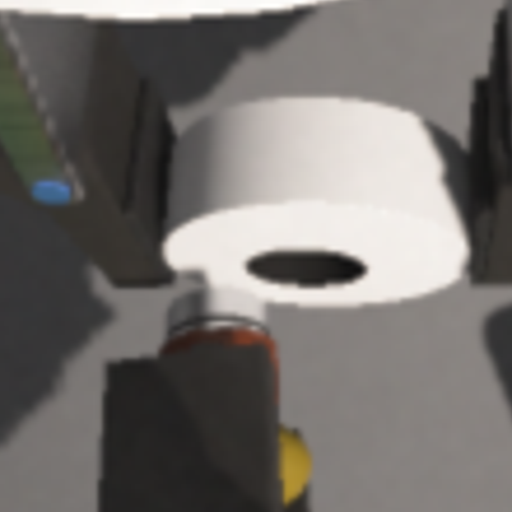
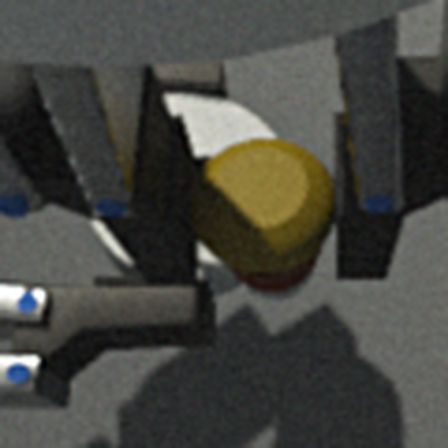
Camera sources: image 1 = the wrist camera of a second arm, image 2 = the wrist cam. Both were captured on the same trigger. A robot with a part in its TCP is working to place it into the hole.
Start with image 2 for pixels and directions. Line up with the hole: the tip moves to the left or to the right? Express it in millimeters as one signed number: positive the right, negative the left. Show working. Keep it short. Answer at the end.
Tip at (276, 266), hole at (206, 194)
Gap along the axis ≈ 1.9 mm
Pushed straight in, it lands at (275, 269)
Its miss has a component of 78.8 px to the right
Scale that way ≈ 4.35 px/mm
Offset = 78.8 / 4.35 = 18.1 mm
Final answer: -18.1
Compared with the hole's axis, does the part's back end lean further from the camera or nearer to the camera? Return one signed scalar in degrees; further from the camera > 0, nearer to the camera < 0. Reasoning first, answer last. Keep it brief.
If it were straight, the part would be seen about 18° from end-on
It's seen about 25° from end-on
Its back end leans 25 - 18 = 7° further from the camera, so its tip points nearer to the camera
Final answer: 7
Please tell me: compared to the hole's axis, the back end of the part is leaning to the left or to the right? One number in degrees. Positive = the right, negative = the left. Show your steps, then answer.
Tip at (276, 266)
30 mm back along its center line: (263, 201)
If it were straight, that would be at (290, 219)
The difference has a component of 28.8 px to the left
At about 5.19 px/mm, that's 28.8 / 5.19 = 5.5 mm
Its back end leans asin(5.5 / 30) = 11° that way, so its tip points to the right
Final answer: -11
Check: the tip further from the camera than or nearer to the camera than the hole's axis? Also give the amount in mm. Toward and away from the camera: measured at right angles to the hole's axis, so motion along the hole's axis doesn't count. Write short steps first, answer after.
Image 2: tip at (276, 266), hole at (206, 194)
Image 1: tip at (217, 309), hole at (306, 269)
Let g be the gap along the axis, d the offset away from image 2's camera, and s the offset to the right in image 2
s ≈ 18.1 mm
In image 2 it looks -15.9 mm out along the axis: 0.39 g + 0.91 d - 0.12 s = -15.9
In image 1 it looks 7.7 mm out along the axis: 0.95 g - 0.01 d + 0.32 s = 7.7
Solving: g = 1.8 mm, d = -15.9 mm
Final answer: nearer, 15.9 mm
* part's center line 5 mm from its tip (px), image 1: (218, 335)
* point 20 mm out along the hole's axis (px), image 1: (302, 391)
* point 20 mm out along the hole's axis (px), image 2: (207, 157)
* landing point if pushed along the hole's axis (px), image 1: (217, 299)
